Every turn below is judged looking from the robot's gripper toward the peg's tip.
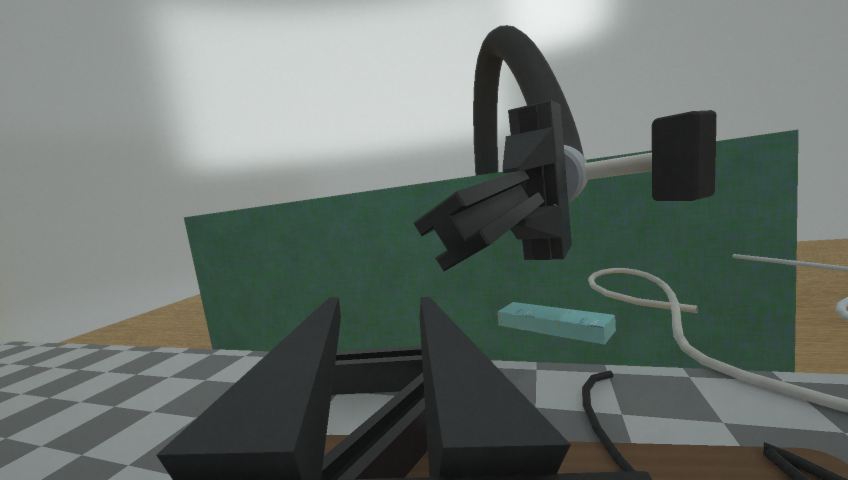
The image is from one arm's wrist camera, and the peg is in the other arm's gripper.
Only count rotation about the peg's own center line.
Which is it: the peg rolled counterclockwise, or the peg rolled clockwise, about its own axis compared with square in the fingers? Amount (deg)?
27° clockwise
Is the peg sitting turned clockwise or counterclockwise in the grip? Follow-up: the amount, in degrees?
27° clockwise
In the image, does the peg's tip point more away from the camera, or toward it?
toward
